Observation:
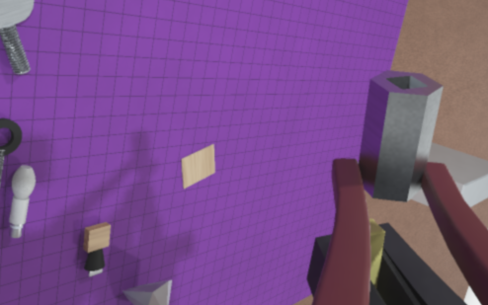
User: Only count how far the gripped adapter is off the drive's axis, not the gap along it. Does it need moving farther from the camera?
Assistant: No.
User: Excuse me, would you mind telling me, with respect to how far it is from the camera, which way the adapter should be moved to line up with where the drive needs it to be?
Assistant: Nearer the camera
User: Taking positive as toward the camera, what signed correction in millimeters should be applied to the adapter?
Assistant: +2.1 mm
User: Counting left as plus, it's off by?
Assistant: -3.4 mm
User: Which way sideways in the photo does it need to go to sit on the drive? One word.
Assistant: left
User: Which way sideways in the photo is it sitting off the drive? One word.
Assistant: right
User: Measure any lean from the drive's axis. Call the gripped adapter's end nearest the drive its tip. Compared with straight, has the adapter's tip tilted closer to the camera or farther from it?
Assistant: Farther from the camera.
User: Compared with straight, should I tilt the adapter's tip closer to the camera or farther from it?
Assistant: Closer to the camera.
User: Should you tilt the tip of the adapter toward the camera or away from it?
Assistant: toward
